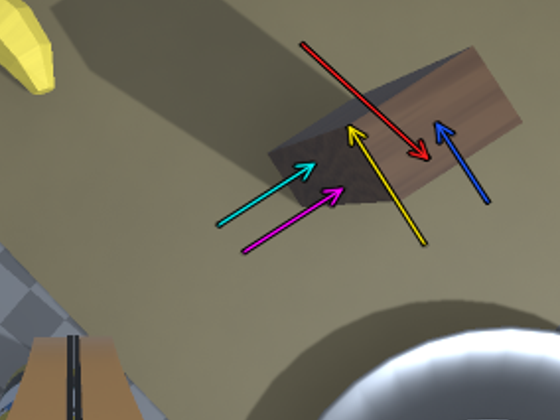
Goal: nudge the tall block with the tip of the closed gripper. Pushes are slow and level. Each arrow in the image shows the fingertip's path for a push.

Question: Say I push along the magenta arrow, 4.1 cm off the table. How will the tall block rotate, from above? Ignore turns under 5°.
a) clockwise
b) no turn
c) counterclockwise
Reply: c
